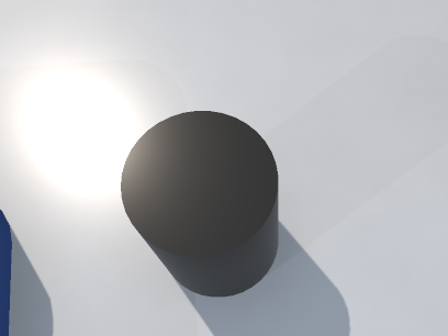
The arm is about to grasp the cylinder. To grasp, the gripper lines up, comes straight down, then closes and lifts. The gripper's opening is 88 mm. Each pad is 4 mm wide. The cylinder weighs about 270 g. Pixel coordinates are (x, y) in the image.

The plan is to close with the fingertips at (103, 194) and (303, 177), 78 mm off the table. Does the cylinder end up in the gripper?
Yes
